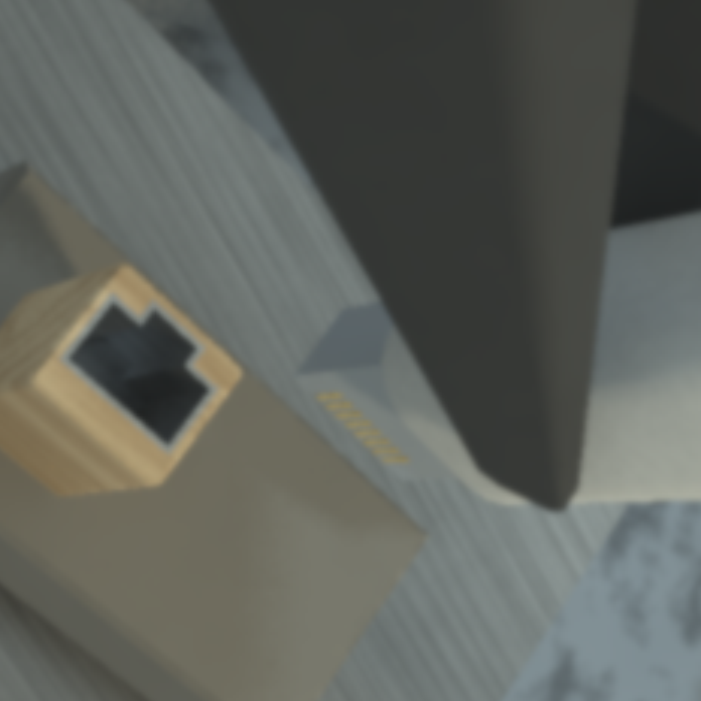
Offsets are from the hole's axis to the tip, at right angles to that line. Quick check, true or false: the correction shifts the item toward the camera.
False
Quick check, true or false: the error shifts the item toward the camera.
True
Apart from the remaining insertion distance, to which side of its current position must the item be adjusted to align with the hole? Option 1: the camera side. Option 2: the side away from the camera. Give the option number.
2
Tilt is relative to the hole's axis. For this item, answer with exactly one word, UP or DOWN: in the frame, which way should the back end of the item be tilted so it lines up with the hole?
UP
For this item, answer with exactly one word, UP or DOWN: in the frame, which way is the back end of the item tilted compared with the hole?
DOWN
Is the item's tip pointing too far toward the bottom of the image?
No
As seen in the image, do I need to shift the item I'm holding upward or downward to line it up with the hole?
upward
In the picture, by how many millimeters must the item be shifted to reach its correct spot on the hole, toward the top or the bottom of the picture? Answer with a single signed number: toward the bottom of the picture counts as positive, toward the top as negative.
-5 mm
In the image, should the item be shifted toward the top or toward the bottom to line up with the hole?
Toward the top
